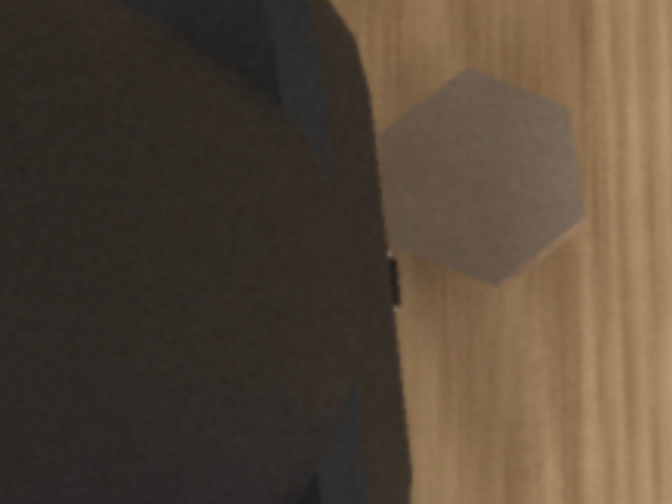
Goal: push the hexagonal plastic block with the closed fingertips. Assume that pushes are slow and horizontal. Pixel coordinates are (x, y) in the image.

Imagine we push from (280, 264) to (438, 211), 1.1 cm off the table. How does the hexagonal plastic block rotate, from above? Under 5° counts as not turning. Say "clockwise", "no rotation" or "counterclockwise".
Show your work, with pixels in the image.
In the image, it goes mostly right.
The center of mass is at (491, 184). Projected to the push's height, it's at (495, 188).
The push's line passes through the center of mass.
Pushing right, through the center of mass, slides it with almost no turn.
Answer: no rotation
